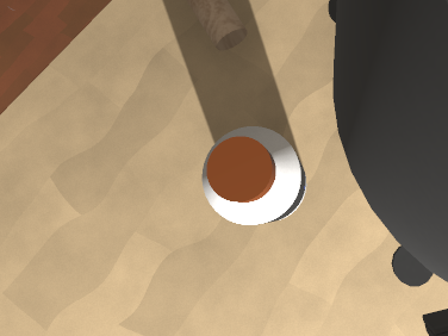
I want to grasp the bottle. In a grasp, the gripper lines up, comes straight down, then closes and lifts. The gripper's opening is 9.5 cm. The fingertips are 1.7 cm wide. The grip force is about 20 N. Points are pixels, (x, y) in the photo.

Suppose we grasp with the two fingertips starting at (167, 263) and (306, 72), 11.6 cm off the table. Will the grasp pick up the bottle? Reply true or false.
false
